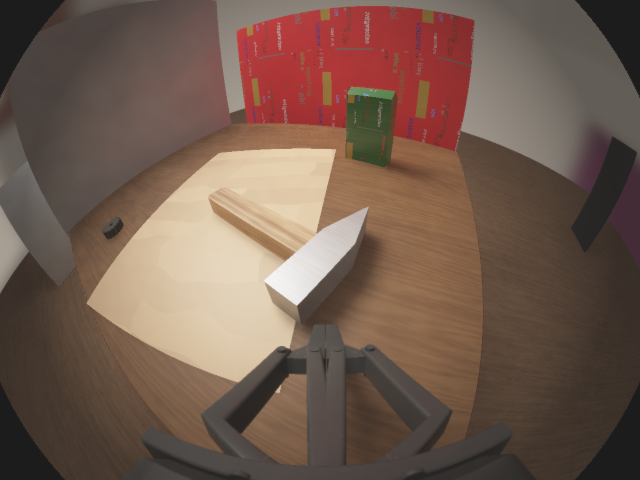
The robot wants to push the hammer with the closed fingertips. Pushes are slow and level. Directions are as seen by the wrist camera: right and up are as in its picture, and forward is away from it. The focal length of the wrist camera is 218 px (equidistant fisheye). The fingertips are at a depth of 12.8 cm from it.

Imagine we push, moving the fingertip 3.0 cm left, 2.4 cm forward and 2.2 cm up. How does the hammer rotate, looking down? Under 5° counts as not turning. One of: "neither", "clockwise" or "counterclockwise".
clockwise
